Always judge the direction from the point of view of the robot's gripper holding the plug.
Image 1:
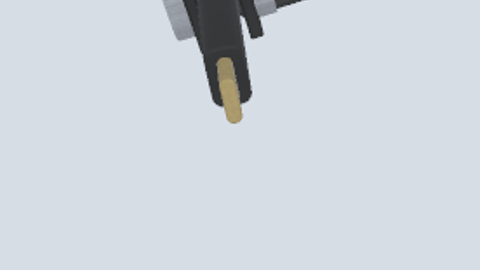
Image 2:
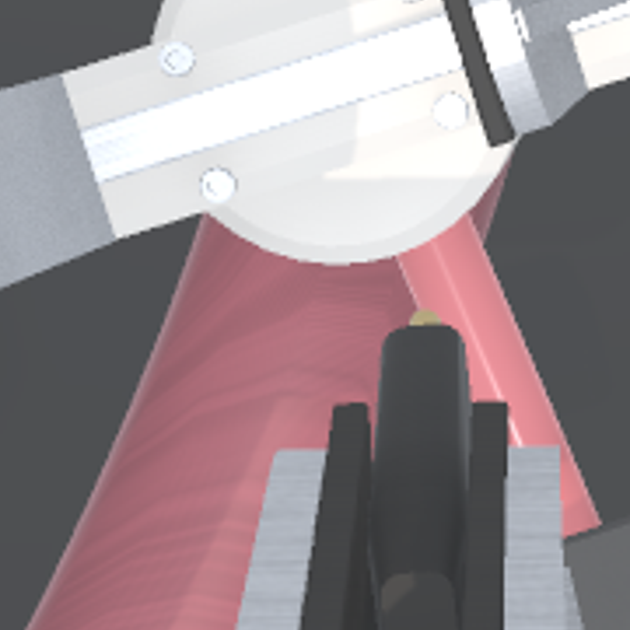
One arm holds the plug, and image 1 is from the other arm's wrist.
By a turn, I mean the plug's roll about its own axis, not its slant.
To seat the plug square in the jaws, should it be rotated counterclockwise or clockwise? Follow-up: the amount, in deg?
Clockwise, 5°
